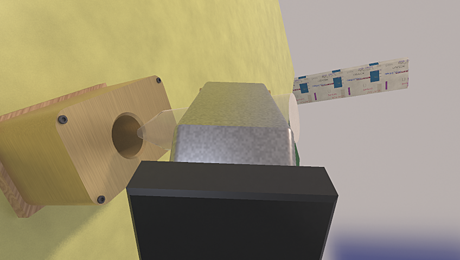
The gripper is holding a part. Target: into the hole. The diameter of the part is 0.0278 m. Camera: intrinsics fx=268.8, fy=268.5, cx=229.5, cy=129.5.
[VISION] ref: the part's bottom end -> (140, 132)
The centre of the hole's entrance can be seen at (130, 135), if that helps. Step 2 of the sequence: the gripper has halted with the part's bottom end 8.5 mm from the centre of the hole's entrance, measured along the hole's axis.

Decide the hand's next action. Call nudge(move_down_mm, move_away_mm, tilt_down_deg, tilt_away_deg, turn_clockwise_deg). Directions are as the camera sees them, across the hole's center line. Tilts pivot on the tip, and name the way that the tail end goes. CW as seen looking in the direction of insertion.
nudge(1.0, -1.1, -2, 2, 0)

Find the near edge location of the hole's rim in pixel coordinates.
(114, 137)

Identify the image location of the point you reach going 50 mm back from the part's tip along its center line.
(198, 127)

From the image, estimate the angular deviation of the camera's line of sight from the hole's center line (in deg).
46.6 degrees

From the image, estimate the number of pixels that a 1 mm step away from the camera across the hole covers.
1.0

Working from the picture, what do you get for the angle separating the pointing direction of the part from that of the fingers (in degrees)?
71.7 degrees

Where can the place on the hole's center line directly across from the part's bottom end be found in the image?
(139, 134)

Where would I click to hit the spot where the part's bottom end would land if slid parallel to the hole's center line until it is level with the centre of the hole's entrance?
(131, 134)
